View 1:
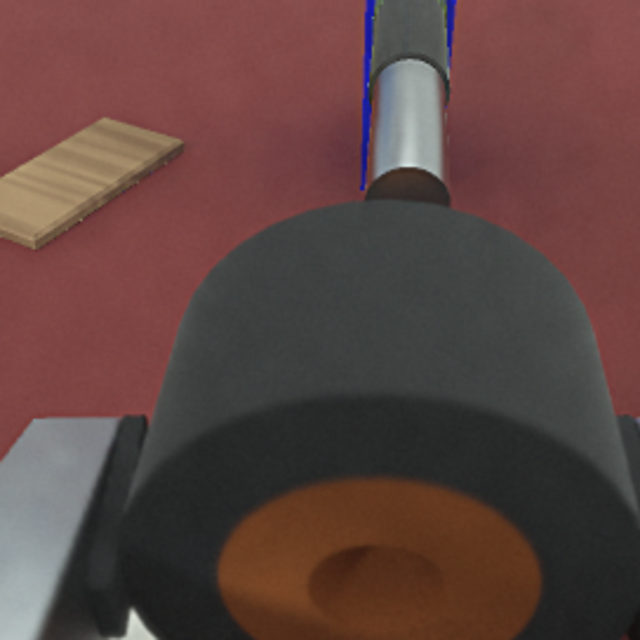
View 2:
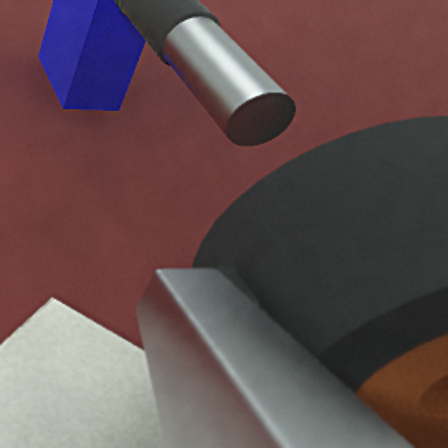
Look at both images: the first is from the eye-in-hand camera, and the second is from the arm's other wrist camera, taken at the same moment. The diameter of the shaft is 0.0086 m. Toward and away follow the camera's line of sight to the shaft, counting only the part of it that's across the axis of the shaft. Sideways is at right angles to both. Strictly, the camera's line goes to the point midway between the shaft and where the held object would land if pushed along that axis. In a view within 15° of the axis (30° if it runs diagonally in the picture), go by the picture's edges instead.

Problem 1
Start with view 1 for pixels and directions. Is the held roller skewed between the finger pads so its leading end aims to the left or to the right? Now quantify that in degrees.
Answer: 3° right

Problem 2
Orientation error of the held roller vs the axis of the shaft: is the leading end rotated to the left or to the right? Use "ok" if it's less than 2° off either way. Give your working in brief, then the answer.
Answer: Leading end at [382, 379]
20 mm back along its center line: [377, 584]
If it were straight, that would be at [374, 586]
The difference has a component of 3.5 px to the right
At about 15.89 px/mm, that's 3.5 / 15.89 = 0.2 mm
Its tail end leans asin(0.2 / 20) = 1° that way, so its leading end points to the left
=> ok

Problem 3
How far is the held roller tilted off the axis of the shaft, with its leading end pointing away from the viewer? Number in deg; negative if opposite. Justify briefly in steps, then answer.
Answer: Leading end at [382, 379]
20 mm back along its center line: [377, 584]
If it were straight, that would be at [374, 586]
The difference has a component of 1.6 px toward the viewer
At about 9.66 px/mm, that's 1.6 / 9.66 = 0.2 mm
Its tail end leans asin(0.2 / 20) = 1° that way, so its leading end points away from the viewer
=> +1
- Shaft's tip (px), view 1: [407, 206]
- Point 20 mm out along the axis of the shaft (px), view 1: [405, 330]
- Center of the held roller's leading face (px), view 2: [348, 242]
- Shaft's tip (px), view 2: [260, 120]
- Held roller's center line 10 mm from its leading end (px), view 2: [405, 306]
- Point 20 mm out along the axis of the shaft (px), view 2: [338, 207]
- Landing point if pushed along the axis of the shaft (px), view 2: [246, 122]
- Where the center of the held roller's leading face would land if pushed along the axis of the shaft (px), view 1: [389, 210]
